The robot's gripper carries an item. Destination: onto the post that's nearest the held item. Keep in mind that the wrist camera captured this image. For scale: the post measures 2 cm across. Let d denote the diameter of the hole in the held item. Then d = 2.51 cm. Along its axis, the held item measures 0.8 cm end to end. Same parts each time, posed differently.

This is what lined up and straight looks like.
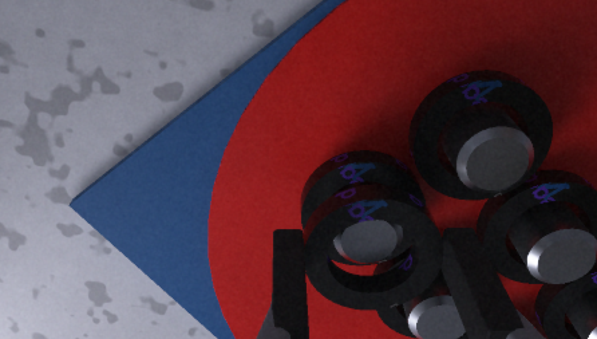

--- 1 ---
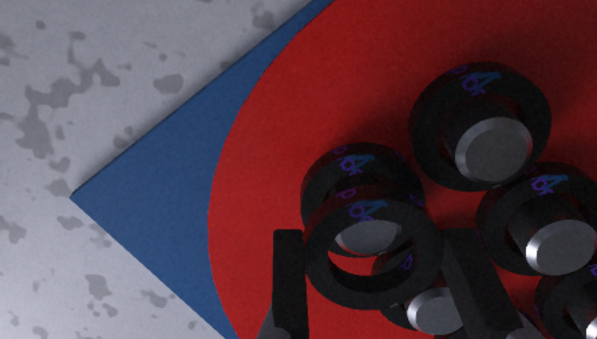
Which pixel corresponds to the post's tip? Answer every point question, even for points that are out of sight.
x=368, y=232
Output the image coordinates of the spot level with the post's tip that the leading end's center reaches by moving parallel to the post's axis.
x=367, y=237
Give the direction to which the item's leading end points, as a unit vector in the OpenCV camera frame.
[0.05, -0.47, 0.88]

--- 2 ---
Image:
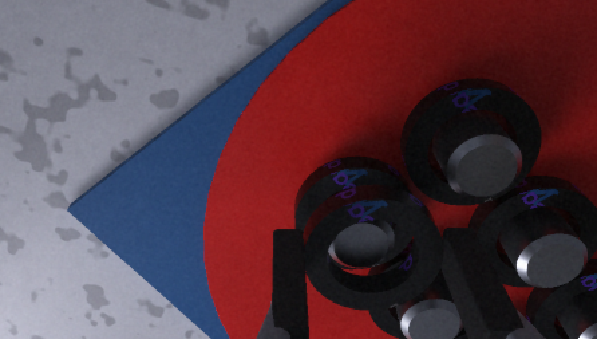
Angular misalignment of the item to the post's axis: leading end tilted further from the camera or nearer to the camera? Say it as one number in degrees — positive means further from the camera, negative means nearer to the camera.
0
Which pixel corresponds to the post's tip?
x=361, y=245
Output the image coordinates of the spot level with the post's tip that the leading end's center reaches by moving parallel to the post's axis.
x=368, y=237
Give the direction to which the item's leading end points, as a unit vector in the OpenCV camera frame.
[0.05, -0.47, 0.88]

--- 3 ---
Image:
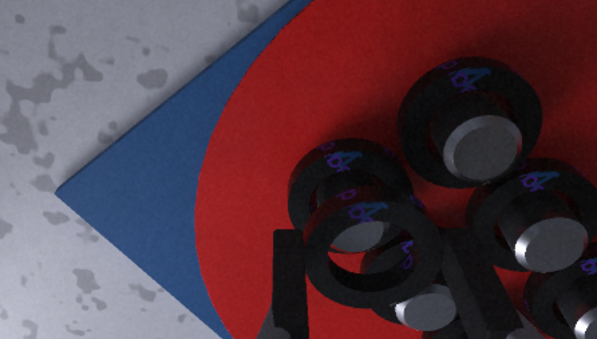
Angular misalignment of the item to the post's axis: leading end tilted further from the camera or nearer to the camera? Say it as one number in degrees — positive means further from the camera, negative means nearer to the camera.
0
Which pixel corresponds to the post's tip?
x=355, y=230
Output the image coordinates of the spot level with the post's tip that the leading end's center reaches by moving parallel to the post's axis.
x=368, y=240
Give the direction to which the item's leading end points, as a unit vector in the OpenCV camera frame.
[0.05, -0.51, 0.86]

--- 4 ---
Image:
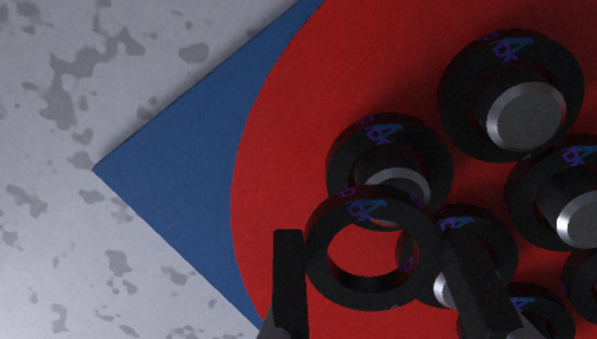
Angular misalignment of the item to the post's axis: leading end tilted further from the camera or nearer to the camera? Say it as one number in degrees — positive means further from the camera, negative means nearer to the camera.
1
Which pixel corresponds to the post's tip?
x=396, y=201
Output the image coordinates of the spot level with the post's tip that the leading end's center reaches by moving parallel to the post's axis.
x=367, y=232
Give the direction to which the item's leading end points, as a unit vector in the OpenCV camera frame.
[0.09, -0.45, 0.89]

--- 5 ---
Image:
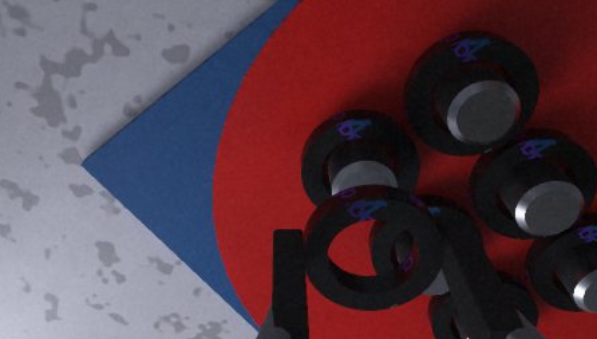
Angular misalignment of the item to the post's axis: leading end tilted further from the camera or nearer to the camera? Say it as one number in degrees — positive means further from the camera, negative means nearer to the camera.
0
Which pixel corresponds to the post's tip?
x=365, y=192
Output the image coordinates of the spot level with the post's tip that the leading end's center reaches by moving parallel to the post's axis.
x=362, y=213
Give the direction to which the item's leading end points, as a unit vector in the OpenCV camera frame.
[0.07, -0.47, 0.88]

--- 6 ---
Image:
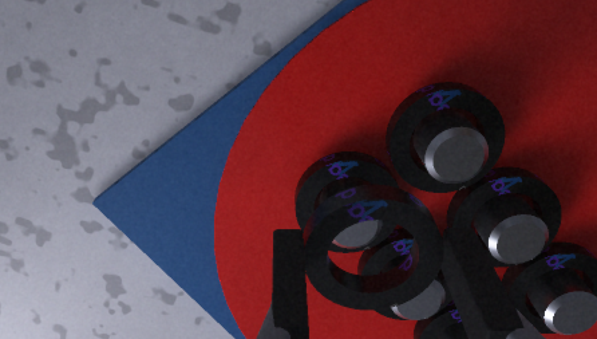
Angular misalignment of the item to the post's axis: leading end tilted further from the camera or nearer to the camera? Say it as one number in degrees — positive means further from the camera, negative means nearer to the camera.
-3
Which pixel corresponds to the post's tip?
x=353, y=226
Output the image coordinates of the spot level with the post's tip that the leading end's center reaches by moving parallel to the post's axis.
x=356, y=197
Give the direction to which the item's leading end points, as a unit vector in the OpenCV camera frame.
[0.05, -0.47, 0.88]

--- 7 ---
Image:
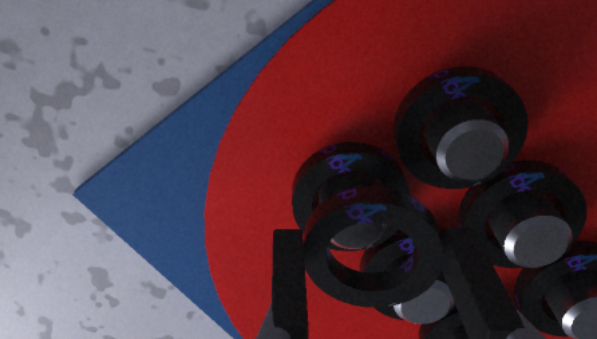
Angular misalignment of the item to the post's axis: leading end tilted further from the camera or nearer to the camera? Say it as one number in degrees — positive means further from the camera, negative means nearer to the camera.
-2
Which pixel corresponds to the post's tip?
x=355, y=227
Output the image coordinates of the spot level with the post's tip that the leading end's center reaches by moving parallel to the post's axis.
x=365, y=219
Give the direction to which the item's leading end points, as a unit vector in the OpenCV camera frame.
[0.16, -0.54, 0.83]
